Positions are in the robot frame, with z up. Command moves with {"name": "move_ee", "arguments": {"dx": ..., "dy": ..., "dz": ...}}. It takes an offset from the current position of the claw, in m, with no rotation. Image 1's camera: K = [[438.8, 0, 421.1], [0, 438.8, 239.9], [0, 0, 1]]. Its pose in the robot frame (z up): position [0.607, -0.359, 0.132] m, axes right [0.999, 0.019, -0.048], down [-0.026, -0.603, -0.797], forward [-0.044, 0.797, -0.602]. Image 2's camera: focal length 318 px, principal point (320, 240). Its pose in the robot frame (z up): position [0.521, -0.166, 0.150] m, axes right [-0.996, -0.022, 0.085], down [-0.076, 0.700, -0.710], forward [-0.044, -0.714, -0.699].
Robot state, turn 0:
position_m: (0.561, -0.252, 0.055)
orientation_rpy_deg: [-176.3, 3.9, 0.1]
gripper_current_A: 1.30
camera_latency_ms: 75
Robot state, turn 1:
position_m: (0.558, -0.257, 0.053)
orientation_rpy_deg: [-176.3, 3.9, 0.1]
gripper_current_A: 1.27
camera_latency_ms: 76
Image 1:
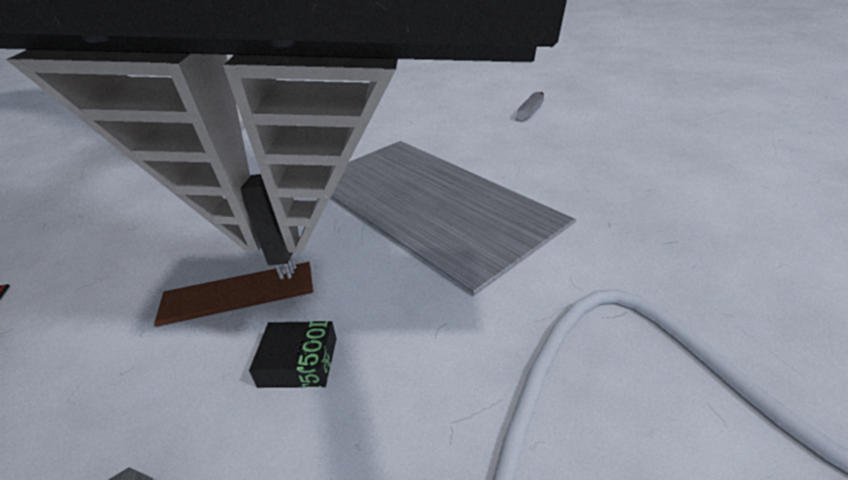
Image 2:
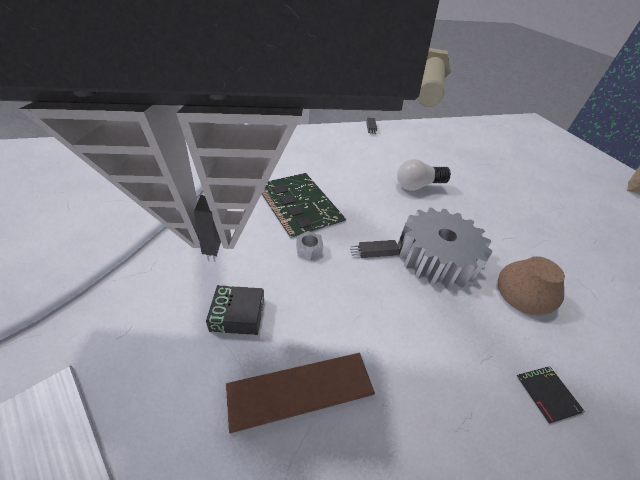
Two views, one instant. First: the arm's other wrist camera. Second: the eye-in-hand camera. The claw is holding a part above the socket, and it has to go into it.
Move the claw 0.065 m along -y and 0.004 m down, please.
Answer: {"name": "move_ee", "arguments": {"dx": 0.000, "dy": -0.065, "dz": -0.004}}

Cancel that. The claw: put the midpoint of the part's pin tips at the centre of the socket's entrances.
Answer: {"name": "move_ee", "arguments": {"dx": -0.002, "dy": -0.001, "dz": -0.034}}
